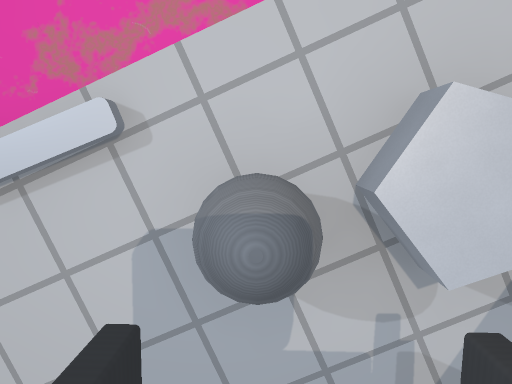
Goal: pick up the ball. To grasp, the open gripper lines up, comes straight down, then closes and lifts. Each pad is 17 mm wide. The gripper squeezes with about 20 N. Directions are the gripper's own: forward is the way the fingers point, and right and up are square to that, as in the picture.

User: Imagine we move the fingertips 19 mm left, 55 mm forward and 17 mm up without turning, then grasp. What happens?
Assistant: It's held firmly, and lifts cleanly.
